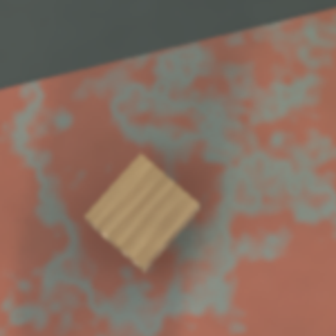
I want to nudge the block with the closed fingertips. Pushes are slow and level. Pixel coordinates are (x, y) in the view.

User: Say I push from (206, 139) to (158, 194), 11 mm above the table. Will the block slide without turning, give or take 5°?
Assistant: Yes.
